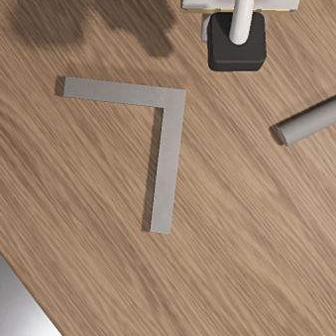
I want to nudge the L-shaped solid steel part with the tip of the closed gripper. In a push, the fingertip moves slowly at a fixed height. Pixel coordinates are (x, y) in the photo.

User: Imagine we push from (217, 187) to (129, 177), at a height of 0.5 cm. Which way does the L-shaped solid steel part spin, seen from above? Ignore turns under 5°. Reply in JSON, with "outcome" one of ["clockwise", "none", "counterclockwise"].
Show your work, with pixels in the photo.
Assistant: In the photo, it goes mostly left.
The center of mass is at (145, 132).
The push's line passes below the center of mass.
Pushing left, below the center of mass, turns it clockwise.
Answer: {"outcome": "clockwise"}
